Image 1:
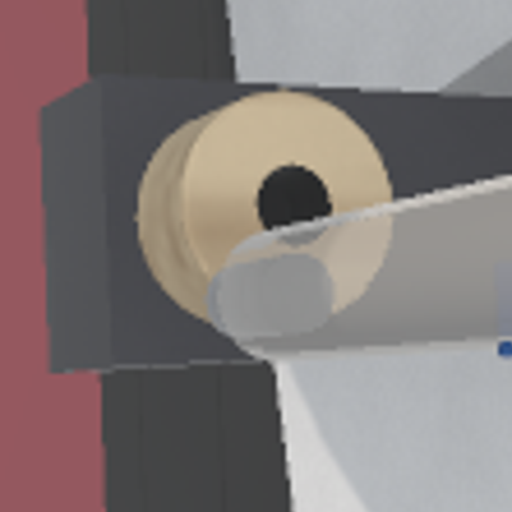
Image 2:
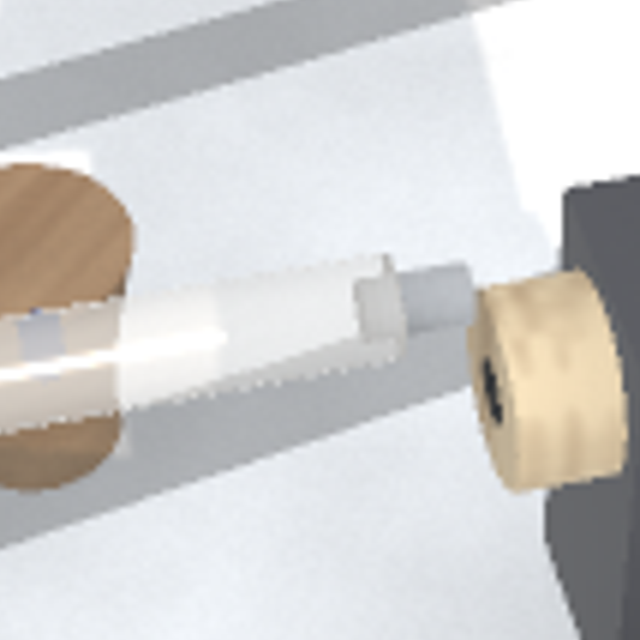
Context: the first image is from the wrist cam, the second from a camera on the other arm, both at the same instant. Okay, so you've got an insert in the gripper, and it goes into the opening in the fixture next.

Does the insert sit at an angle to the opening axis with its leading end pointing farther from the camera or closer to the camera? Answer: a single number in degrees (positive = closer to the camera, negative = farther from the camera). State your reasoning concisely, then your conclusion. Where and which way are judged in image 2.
If it were straight, the insert would be seen about 79° from end-on
It's seen about 79° from end-on
Its rear end leans 79 - 79 = 0°
Answer: 0
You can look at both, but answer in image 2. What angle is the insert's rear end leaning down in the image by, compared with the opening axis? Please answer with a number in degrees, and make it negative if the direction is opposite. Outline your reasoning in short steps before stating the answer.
Leading end at [469, 292]
30 mm back along its center line: [120, 354]
If it were straight, that would be at [121, 356]
The difference has a component of 2.5 px up in the image
At about 12.14 px/mm, that's 2.5 / 12.14 = 0.2 mm
Its rear end leans asin(0.2 / 30) = 0° that way
Answer: 0
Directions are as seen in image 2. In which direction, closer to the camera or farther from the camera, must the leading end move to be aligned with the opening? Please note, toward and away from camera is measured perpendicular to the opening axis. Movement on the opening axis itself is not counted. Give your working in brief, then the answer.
Image 2: leading end at [469, 292], opening at [491, 391]
Image 1: leading end at [239, 301], opening at [294, 205]
Let g be the gap along the axis, d the offset away from image 2's camera, and s the offset downward in image 2
s ≈ -8.6 mm
In image 2 it looks 0.3 mm out along the axis: 0.98 g + 0.19 d = 0.3
In image 1 it looks 5.7 mm across the axis (down is positive): 0.82 d - 0.57 s = 5.7
Solving: g = 0.1 mm, d = 1.0 mm
Answer: closer
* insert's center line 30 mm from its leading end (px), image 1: [463, 269]
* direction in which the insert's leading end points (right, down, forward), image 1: [-0.57, 0.10, 0.81]
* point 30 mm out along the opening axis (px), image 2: [141, 459]
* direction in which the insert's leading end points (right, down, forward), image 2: [0.96, -0.16, 0.22]
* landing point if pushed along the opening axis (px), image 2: [471, 292]
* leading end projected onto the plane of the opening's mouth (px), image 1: [238, 301]
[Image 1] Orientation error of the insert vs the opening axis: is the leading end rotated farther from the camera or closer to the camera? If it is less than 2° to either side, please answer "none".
none
